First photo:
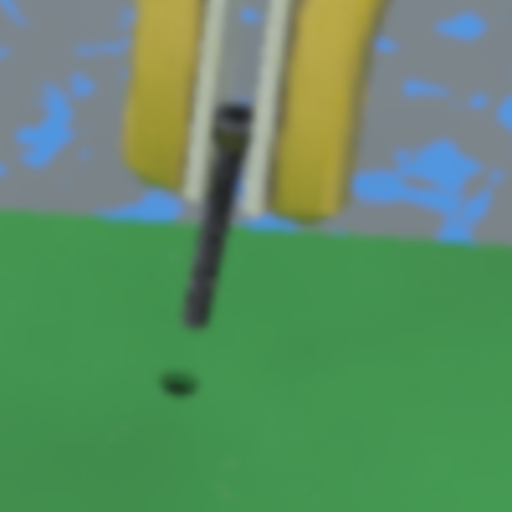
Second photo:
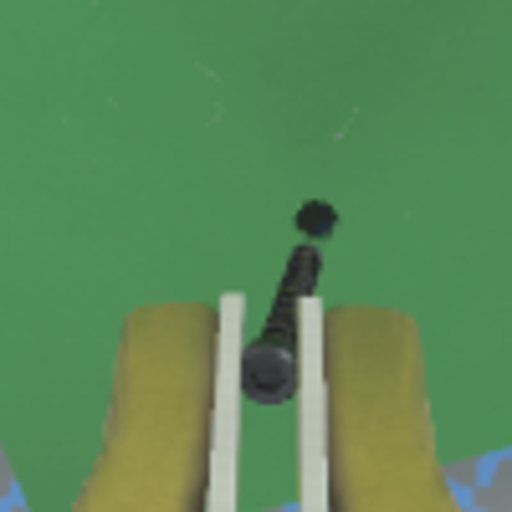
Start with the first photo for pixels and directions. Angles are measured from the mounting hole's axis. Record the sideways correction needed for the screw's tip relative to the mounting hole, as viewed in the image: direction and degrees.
Right, 6°
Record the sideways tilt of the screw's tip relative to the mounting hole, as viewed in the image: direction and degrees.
Left, 6°
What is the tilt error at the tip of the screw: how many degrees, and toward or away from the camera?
4° away from the camera
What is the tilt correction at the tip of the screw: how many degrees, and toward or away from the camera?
4° toward the camera
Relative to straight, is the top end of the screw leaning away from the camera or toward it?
It leans 4 degrees toward the camera.
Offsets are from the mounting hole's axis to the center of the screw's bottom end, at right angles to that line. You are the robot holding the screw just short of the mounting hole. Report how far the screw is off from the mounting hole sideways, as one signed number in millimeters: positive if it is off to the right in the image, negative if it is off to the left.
+1.1 mm
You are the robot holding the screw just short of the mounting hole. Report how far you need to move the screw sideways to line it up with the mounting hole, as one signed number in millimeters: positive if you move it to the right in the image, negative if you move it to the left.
-1.1 mm
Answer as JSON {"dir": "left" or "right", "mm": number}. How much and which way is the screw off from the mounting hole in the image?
{"dir": "right", "mm": 1.1}
